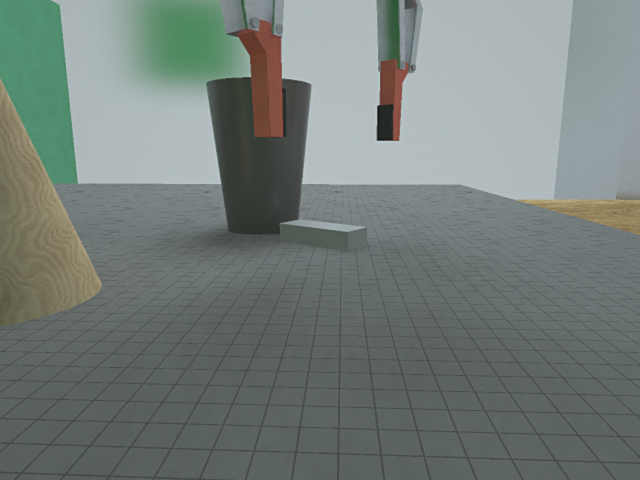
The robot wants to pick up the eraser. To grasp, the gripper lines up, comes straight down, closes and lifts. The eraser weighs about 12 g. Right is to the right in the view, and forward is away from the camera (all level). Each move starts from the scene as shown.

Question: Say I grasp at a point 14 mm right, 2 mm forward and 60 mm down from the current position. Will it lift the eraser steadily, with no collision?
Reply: Yes

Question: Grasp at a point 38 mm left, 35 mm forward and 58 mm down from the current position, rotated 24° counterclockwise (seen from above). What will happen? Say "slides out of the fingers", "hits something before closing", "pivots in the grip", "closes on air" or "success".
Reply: hits something before closing

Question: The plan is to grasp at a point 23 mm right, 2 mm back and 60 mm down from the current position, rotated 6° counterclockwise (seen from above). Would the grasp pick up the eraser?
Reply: No.

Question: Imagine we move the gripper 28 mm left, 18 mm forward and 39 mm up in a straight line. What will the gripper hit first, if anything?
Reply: Nothing

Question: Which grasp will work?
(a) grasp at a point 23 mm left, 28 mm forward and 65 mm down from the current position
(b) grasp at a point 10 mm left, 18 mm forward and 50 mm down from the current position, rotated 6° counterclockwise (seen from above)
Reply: (a)

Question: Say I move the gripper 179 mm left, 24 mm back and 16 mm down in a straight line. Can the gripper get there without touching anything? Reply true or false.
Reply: false
